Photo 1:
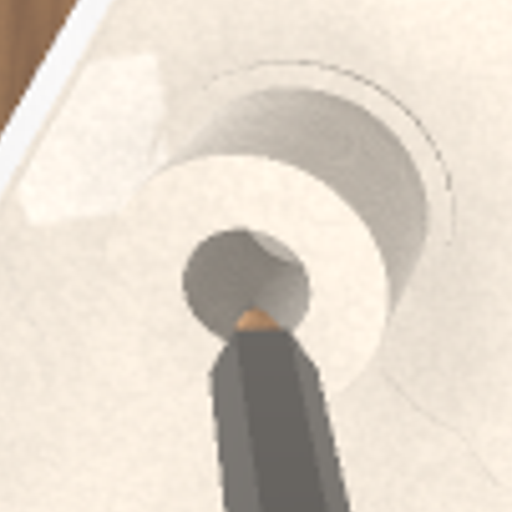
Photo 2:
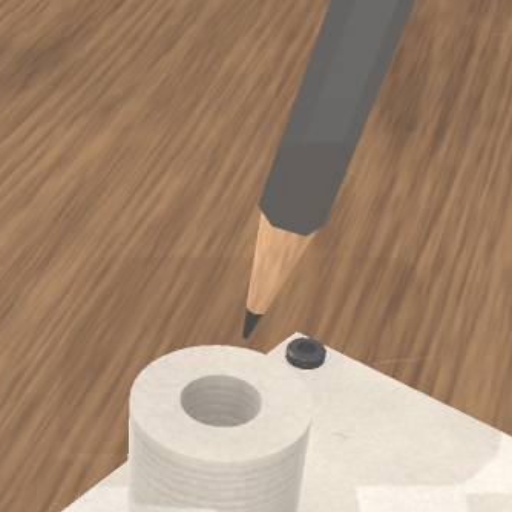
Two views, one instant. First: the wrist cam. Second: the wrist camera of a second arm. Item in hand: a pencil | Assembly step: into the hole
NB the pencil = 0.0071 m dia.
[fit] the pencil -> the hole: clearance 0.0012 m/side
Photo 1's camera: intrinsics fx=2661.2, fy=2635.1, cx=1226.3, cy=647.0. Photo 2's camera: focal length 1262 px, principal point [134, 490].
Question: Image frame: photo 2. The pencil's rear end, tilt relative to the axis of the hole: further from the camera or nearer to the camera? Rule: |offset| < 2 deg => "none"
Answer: none
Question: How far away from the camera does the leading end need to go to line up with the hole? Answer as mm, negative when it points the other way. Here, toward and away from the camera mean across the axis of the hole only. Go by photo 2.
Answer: -1
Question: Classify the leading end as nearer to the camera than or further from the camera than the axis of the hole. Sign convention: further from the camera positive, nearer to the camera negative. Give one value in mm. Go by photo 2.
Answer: 1
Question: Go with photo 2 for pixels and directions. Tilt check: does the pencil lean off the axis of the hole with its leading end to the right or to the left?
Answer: Left
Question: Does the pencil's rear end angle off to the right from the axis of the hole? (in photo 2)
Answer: Yes
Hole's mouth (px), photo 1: [247, 288]
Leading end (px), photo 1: [253, 308]
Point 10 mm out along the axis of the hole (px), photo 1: [222, 324]
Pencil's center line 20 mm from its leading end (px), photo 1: [266, 388]
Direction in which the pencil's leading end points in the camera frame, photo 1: [-0.36, -0.38, 0.85]
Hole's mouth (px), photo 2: [221, 400]
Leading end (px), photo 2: [245, 336]
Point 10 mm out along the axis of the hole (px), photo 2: [227, 329]
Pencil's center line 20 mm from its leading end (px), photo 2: [304, 181]
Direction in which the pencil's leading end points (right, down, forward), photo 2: [-0.23, 0.68, 0.69]
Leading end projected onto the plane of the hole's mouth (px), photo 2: [239, 397]
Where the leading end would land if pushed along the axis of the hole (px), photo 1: [273, 277]
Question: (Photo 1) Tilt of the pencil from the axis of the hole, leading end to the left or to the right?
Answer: Left
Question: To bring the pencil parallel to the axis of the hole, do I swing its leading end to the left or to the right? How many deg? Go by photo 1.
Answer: Right, 12.3 deg
